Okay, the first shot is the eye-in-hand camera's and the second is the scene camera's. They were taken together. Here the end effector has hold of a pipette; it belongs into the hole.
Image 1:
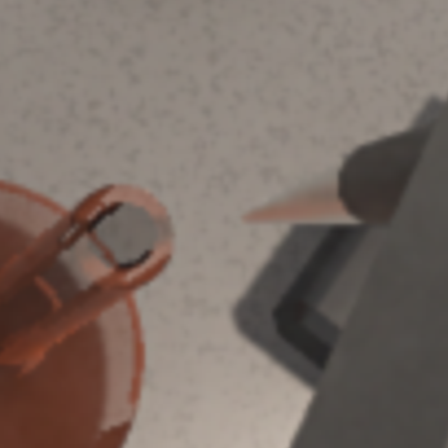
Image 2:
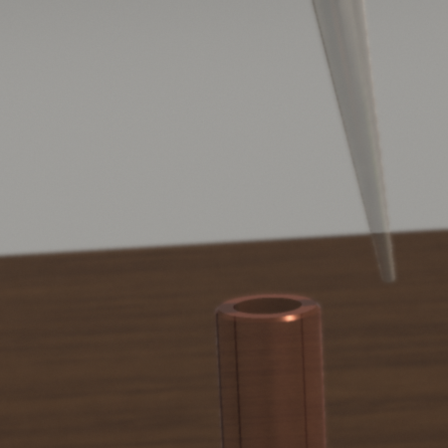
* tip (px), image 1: (247, 216)
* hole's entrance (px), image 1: (123, 235)
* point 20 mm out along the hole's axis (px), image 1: (191, 184)
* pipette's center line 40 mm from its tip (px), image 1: (363, 187)
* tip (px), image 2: (389, 280)
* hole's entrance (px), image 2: (267, 305)
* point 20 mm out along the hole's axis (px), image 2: (259, 116)
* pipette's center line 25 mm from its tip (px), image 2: (348, 55)
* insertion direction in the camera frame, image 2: [0.07, 0.97, 0.23]
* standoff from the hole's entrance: 1.9 mm
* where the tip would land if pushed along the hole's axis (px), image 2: (389, 297)
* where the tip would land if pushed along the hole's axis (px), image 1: (240, 221)
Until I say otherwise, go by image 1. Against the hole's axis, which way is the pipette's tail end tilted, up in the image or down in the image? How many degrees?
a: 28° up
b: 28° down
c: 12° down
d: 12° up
c
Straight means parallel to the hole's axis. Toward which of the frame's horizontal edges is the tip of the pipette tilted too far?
Toward the top edge
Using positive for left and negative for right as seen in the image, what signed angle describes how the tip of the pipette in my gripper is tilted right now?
-6°
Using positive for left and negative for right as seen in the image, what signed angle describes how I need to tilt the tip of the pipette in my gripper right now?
6°
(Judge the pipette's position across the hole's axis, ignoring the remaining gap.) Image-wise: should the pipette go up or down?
Down
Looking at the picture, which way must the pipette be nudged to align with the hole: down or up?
Down
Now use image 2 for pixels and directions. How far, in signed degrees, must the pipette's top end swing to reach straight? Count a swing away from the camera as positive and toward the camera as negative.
+10°
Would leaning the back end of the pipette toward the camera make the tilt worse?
Yes
